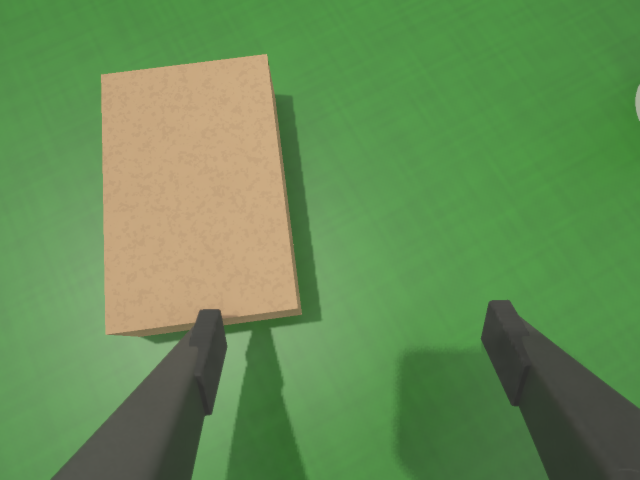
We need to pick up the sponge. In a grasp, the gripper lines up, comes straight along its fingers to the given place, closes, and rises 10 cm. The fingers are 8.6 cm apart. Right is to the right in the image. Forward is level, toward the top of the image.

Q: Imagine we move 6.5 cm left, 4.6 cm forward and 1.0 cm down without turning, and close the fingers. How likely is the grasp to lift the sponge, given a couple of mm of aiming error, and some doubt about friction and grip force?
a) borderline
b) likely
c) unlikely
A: a

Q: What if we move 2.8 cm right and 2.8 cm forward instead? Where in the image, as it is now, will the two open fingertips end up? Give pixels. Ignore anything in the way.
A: (309, 245) and (557, 237)

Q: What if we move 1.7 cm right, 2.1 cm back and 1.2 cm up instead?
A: (268, 399) and (562, 390)
